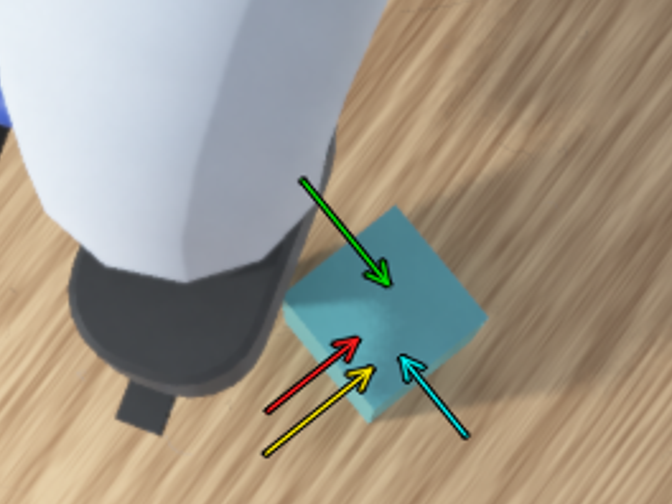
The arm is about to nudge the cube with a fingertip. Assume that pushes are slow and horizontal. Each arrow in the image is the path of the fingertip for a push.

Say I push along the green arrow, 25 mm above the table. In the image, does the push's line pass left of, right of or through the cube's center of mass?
Right of it

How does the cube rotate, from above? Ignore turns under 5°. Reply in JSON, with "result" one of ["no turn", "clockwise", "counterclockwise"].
{"result": "clockwise"}
